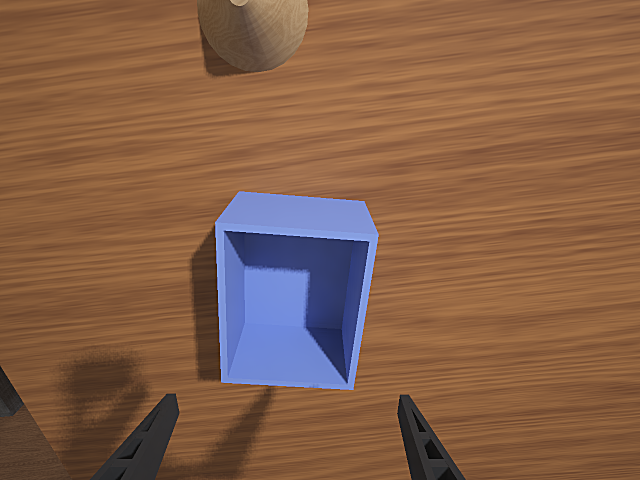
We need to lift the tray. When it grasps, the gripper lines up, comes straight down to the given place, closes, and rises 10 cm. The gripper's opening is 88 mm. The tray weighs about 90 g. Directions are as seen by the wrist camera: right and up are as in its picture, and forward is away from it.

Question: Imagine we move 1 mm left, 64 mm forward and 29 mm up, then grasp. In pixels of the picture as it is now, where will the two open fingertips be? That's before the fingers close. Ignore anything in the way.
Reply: (220, 301) and (371, 302)

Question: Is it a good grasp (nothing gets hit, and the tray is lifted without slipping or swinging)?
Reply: Yes.
